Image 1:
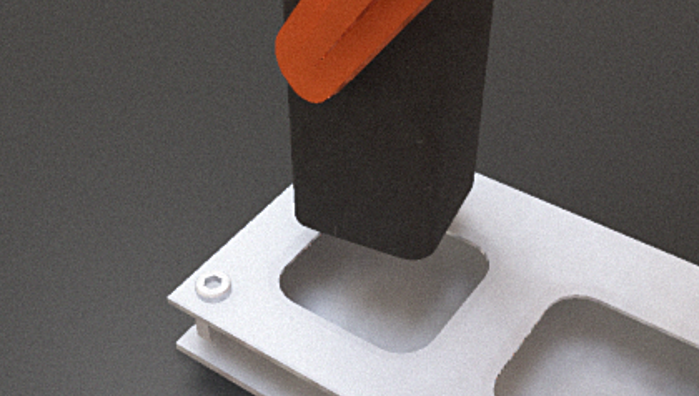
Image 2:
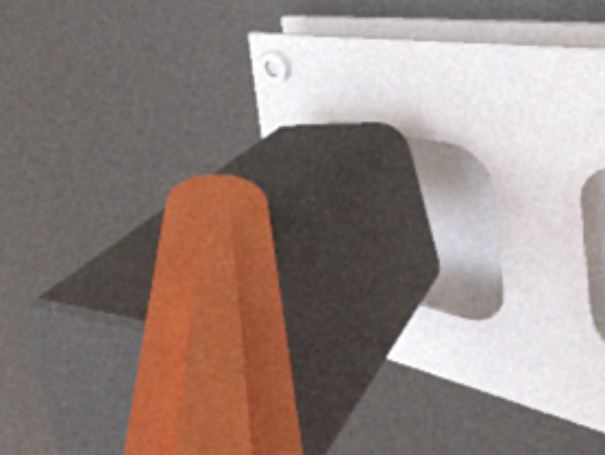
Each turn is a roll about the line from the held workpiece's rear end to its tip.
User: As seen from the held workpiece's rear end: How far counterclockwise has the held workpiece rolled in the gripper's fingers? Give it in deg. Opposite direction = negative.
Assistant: 19

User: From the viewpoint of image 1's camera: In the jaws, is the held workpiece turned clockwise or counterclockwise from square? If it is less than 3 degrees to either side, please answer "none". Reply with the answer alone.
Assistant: counterclockwise
